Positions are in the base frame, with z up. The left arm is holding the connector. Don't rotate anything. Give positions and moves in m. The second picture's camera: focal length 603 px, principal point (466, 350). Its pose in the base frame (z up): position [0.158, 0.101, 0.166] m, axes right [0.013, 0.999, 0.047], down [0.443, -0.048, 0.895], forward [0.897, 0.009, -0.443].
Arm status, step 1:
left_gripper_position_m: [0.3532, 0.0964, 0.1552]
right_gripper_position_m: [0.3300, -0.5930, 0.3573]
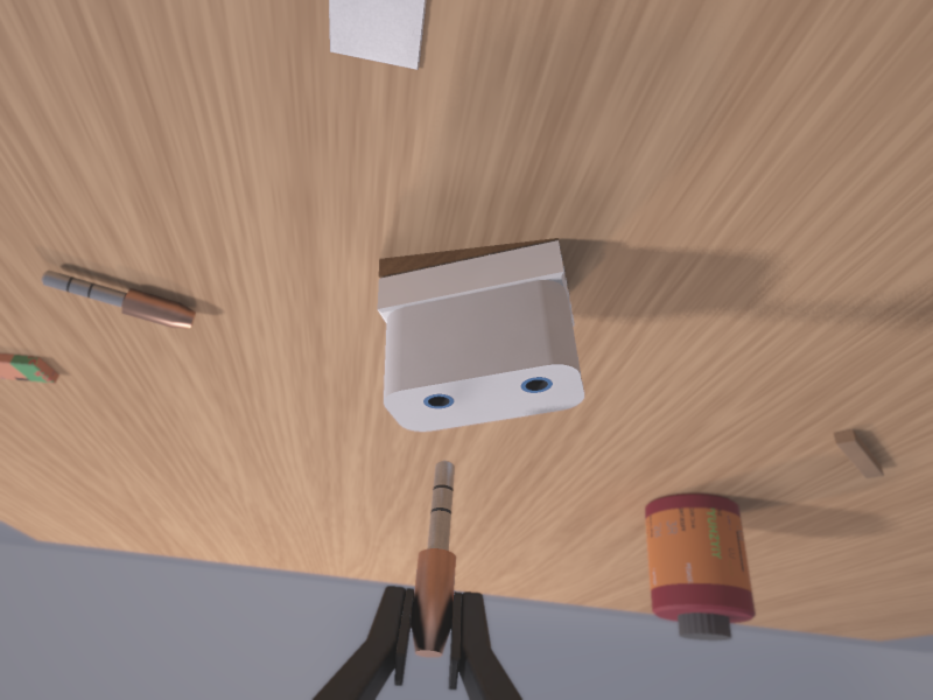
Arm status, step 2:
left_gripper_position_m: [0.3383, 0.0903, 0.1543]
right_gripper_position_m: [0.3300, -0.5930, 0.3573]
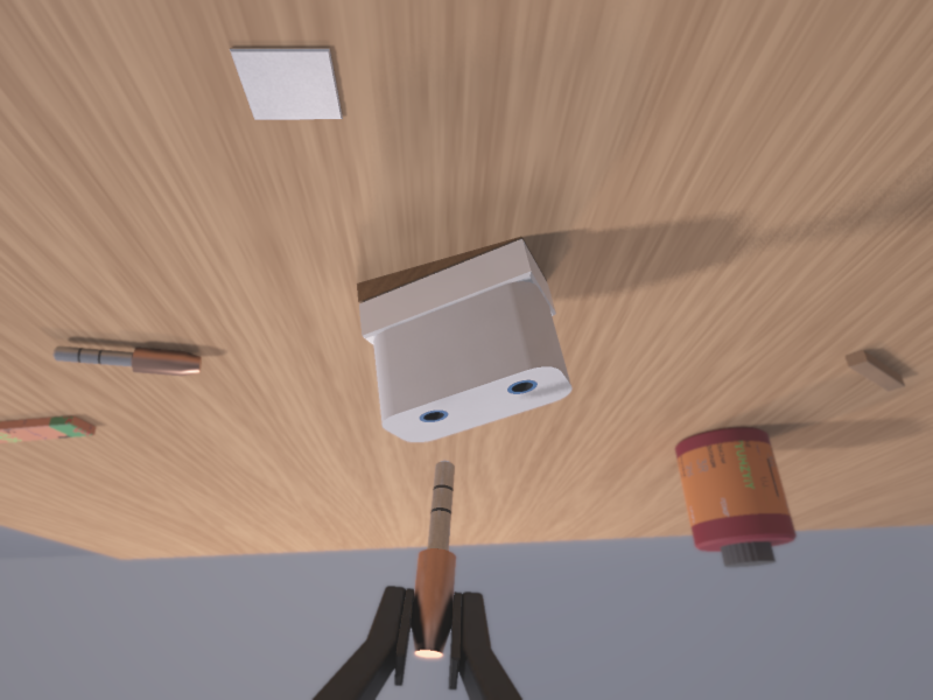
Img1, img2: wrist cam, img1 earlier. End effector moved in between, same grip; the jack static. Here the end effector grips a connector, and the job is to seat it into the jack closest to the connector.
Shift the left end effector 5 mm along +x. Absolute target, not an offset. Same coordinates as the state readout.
[0.3433, 0.0903, 0.1543]
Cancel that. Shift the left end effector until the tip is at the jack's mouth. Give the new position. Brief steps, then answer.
Now at [0.3383, 0.0903, 0.1543]
Move by [0.0017, -0.0035, -0.0170]
x: 0.3383 + 0.0017 = 0.3400
y: 0.0903 - 0.0035 = 0.0868
z: 0.1543 - 0.0170 = 0.1373
Answer: [0.3400, 0.0868, 0.1373]
